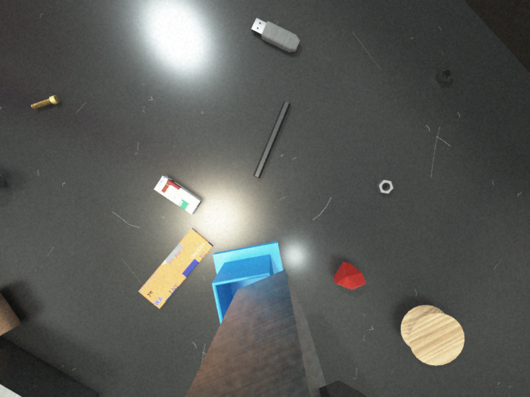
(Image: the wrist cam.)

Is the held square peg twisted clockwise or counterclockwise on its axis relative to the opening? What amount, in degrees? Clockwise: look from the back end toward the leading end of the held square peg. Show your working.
Across its leading end, its midline runs from [248, 313] to [294, 294]
Matched to the opening, that would run from [247, 307] to [295, 299]
So it's rolled about 12° counterclockwise
So: counterclockwise, 12°
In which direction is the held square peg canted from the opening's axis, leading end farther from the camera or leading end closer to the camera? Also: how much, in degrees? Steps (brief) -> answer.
If it were straight, the held square peg would be seen about 26° from end-on
It's seen about 19° from end-on
Its back end leans 26 - 19 = 7° closer to the camera, so its leading end points farther from the camera
So: farther, 7°
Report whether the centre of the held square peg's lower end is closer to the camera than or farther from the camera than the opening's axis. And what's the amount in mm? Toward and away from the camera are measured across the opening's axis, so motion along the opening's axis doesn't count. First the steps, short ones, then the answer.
Leading end at [271, 303], opening at [246, 306]
Gap along the axis ≈ 18.3 mm
Pushed straight in, it lands at [271, 293]
Its miss has a component of 16.1 px closer to the camera
Scale that way ≈ 1.18 px/mm
Offset = 16.1 / 1.18 = 13.6 mm
So: closer, 13.6 mm
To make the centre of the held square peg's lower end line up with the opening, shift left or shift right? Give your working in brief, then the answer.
Leading end at [271, 303], opening at [246, 306]
Gap along the axis ≈ 18.3 mm
Pushed straight in, it lands at [271, 293]
Its miss has a component of 23.7 px right
Scale that way ≈ 1.21 px/mm
Offset = 23.7 / 1.21 = 19.6 mm
So: left
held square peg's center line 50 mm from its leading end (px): [270, 335]
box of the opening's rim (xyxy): [215, 276, 277, 335]
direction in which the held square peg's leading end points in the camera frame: [0.04, 0.05, 1.00]
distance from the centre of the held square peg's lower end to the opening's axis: 23.9 mm
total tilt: 6°
